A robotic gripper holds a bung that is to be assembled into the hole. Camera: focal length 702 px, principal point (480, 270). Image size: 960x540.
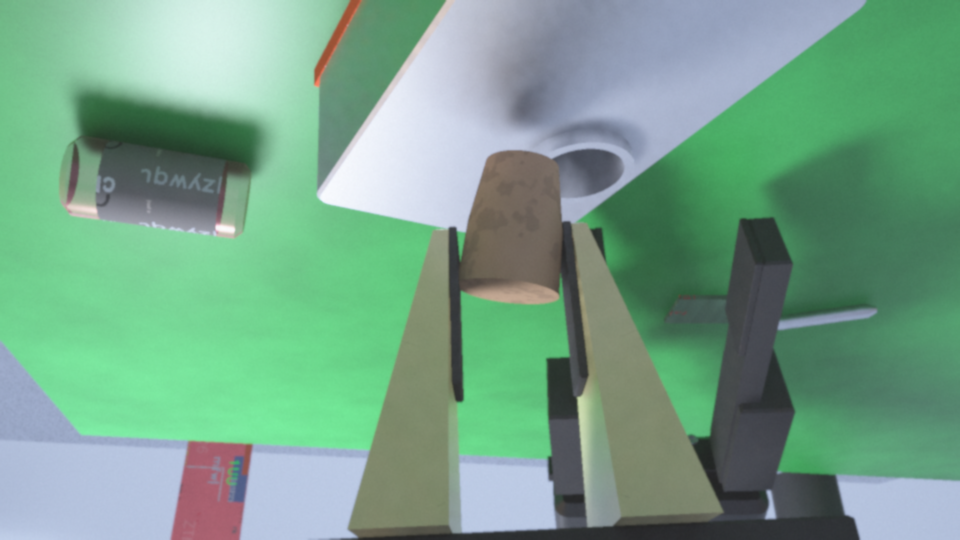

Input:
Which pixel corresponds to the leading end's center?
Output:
(522, 165)

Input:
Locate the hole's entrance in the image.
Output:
(579, 174)

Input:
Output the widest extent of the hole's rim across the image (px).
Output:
90

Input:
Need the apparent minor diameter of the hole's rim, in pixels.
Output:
47

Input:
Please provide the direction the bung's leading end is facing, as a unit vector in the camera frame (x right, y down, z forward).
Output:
[0.12, -0.96, 0.25]

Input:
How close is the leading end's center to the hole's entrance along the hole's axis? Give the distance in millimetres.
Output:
5 mm

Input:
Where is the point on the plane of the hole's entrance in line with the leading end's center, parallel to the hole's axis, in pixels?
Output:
(519, 144)

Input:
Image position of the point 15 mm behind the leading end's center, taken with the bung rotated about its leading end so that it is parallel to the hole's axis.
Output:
(531, 235)

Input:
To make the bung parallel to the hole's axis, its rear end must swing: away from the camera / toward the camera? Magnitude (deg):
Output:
9° toward

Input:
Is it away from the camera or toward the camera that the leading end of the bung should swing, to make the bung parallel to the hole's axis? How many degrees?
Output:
9° away

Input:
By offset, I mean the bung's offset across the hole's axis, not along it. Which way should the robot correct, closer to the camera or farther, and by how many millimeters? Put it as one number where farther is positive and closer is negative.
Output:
+14 mm

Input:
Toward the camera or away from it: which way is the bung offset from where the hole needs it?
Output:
Toward

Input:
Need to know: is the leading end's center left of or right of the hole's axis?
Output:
Left

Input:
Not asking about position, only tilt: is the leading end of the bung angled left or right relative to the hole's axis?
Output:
Right

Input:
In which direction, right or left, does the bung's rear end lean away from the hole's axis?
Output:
Left

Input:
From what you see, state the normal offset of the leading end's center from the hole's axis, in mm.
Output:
18
